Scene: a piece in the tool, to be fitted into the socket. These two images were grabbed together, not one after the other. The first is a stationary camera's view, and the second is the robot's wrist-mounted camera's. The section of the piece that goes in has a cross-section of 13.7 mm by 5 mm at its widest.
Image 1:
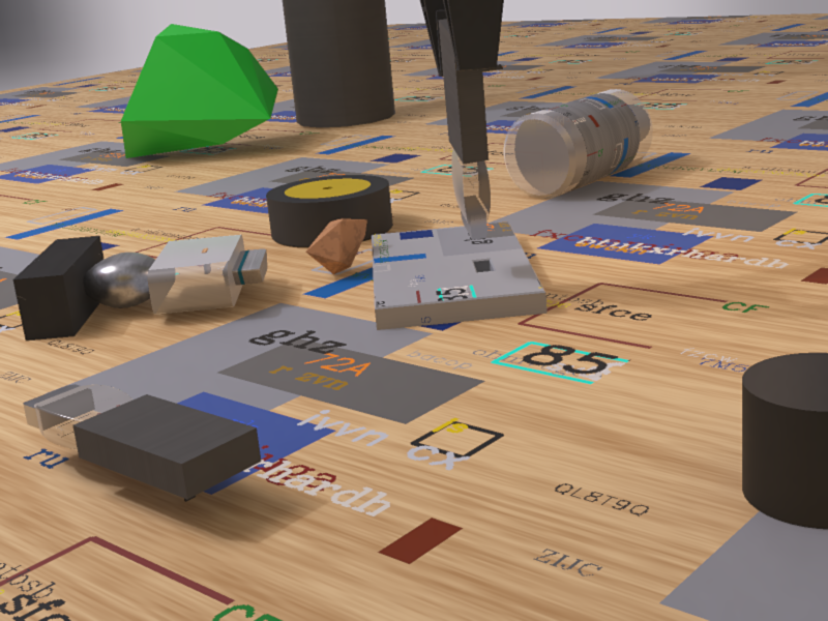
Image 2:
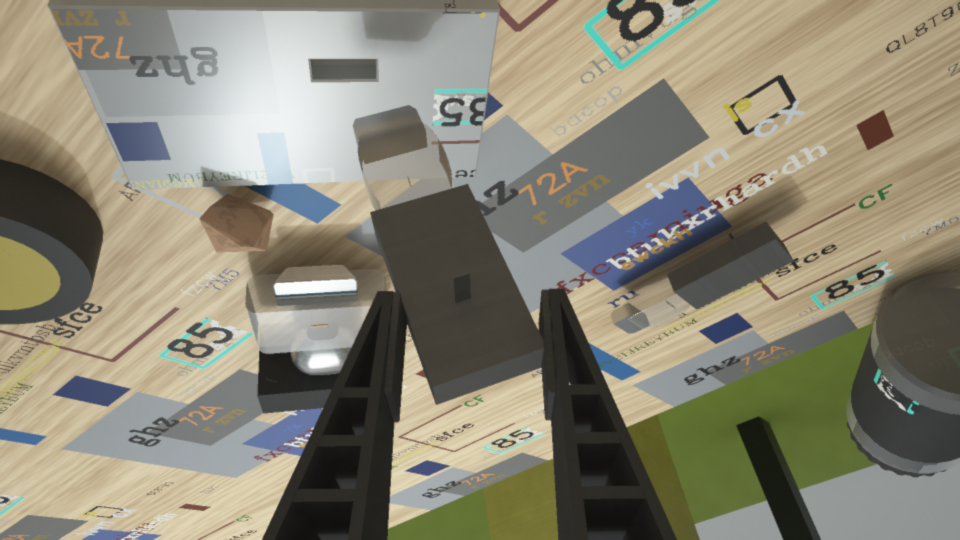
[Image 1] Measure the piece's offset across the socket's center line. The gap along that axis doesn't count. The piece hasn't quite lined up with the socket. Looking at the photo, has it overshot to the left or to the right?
It has overshot to the left.
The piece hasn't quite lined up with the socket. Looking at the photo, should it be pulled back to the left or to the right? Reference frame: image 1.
It should be pulled back to the right.
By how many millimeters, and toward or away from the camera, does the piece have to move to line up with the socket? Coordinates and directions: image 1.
7.7 mm away from the camera.
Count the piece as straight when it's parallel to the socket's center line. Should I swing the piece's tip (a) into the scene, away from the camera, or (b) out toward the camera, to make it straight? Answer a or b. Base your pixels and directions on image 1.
b
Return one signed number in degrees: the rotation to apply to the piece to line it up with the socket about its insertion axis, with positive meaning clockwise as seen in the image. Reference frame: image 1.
7
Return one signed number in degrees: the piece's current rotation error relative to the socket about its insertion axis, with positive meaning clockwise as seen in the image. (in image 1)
-7
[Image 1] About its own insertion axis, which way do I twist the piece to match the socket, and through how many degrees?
Clockwise, through 7 degrees.
